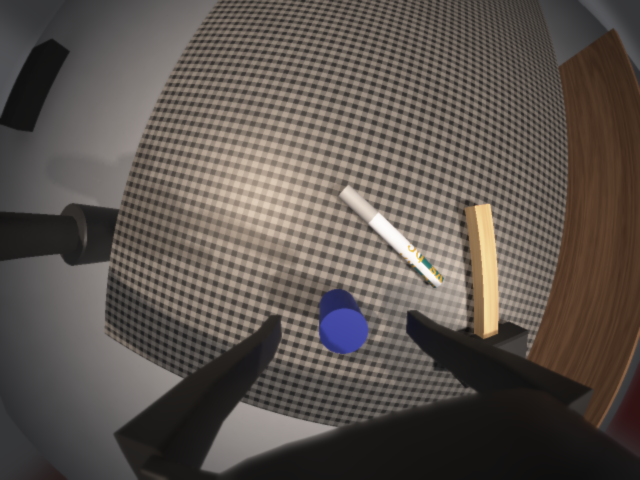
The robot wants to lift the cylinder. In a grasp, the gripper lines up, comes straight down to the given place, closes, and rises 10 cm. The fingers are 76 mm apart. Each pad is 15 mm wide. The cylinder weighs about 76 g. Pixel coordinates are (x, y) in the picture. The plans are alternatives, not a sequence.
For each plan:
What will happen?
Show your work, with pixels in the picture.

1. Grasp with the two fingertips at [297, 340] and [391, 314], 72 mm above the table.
Way in: clear.
The fingers overlap it by 3 mm from their tips.
Width at the pads: 37 mm
Once gripped, the pads press on it head-on.
Weight: about 76 g
Center of mass: [340, 317], 1 mm horizontally from the middle of where it's gripped
The pads can hold that.
Answer: It's held firmly, and lifts cleanly.

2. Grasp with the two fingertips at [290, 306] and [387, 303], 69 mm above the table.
Way in: clear.
The fingers overlap it by 6 mm from their tips.
They meet a corner or a slope.
That's too steep for friction to hold.
Answer: It slips out as the fingers close.

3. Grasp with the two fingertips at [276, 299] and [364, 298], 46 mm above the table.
Way in: clear.
The fingers overlap it by 29 mm from their tips.
They only catch its edge, so the first finger pushes it aside.
Answer: A finger catches its edge, and pushes it aside.

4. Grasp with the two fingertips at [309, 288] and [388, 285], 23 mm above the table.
Way in: clear.
The fingers overlap it by 52 mm from their tips.
They only catch its edge, so the first finger pushes it aside.
Answer: A finger catches its edge, and pushes it aside.

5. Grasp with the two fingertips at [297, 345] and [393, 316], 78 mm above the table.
Way in: clear.
Between the pads: nothing. They close 4 mm short of it.
Answer: The fingers miss it, and close on air.
